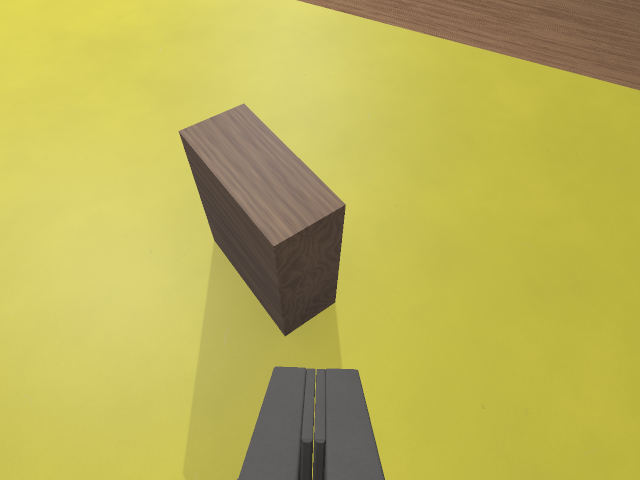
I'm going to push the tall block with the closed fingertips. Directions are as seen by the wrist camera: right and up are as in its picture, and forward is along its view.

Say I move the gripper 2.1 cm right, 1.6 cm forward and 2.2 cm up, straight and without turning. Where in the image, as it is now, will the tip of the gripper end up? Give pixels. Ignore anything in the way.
(381, 307)

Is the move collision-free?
Yes.

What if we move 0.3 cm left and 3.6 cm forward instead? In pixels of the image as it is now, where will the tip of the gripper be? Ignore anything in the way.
(306, 359)

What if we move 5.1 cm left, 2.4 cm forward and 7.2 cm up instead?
(164, 153)

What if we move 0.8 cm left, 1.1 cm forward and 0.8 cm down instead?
(288, 409)

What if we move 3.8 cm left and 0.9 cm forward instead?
(187, 385)

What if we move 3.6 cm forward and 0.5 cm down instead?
(316, 373)

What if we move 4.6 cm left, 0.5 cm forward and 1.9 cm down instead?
(155, 457)
